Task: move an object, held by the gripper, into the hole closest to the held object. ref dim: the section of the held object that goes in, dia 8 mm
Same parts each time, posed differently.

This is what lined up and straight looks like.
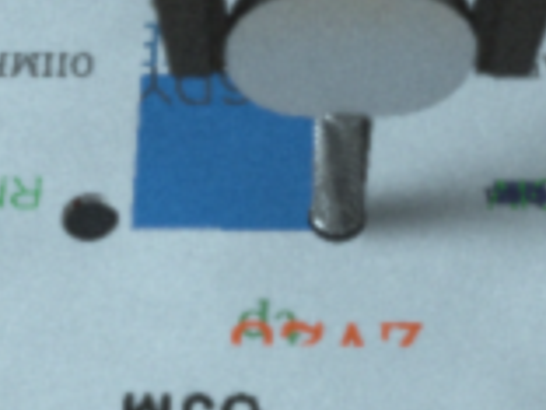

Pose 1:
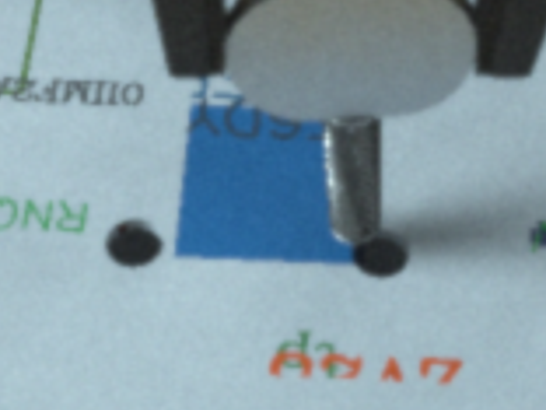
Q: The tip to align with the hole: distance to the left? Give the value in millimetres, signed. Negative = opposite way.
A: -4.2

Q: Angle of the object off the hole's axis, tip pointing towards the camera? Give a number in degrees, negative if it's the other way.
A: 1

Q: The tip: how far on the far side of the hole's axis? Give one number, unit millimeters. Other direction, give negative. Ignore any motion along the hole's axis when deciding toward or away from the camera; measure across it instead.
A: 2.0
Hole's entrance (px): (380, 253)
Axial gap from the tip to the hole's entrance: 4.0 mm

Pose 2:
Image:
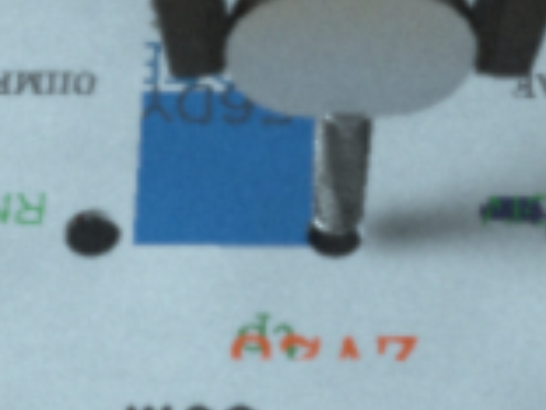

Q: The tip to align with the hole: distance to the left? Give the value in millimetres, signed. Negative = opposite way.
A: 0.3

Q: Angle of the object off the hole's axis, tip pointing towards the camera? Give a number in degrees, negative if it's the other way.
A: 0

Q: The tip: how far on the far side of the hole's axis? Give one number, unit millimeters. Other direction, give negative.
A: 0.0
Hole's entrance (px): (334, 233)
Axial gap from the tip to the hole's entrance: 5.5 mm

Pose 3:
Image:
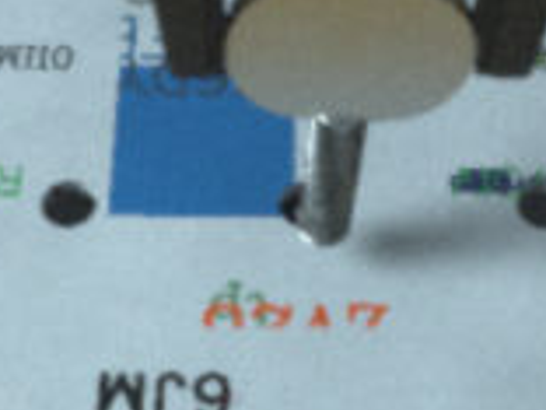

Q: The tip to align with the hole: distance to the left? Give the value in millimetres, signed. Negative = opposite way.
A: 2.8

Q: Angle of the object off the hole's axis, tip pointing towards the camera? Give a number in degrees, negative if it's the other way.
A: 5

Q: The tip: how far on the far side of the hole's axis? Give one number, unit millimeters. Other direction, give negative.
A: -8.6
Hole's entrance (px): (306, 204)
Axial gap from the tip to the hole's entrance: 6.3 mm

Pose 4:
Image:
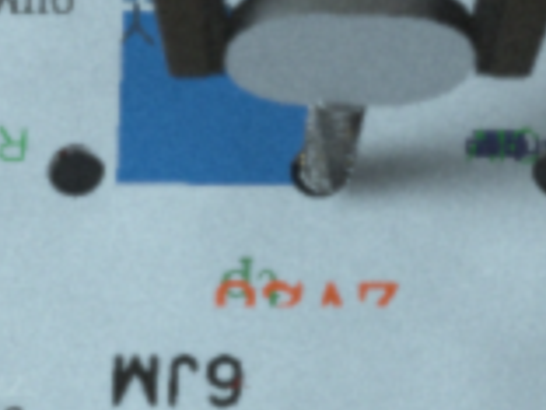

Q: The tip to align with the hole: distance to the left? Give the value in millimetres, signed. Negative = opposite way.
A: 1.0

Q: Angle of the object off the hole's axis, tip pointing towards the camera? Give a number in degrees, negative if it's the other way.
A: -1

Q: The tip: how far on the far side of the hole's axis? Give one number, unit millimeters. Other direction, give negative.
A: -0.8
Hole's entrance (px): (318, 171)
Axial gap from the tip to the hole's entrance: 2.3 mm

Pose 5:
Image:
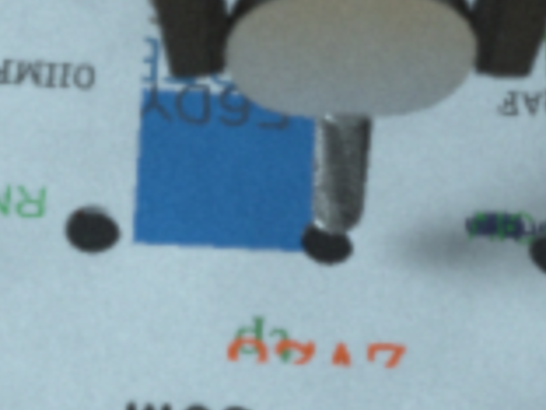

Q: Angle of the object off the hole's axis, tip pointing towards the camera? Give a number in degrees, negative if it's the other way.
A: 1

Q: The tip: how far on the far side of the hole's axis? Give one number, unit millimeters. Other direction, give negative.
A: -2.4
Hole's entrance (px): (328, 241)
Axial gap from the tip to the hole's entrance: 12.2 mm

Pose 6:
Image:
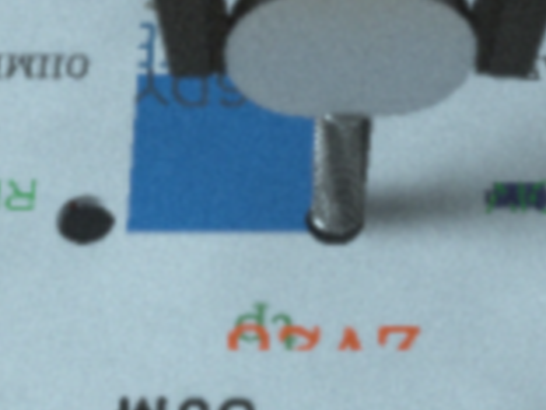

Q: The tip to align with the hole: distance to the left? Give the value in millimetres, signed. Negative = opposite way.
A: 0.3

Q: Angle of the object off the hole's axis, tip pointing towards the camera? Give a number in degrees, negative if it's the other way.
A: 0

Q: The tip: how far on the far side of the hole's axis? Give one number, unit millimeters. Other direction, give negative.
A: 1.4
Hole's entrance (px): (334, 220)
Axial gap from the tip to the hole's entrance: 0.2 mm

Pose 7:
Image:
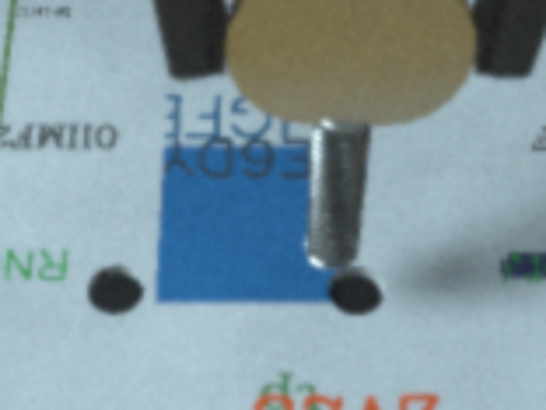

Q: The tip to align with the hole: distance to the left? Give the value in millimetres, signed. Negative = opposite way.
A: -4.2

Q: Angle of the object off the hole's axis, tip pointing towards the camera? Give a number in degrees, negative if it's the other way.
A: 13
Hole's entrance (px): (356, 290)
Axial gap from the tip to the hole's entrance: 11.1 mm
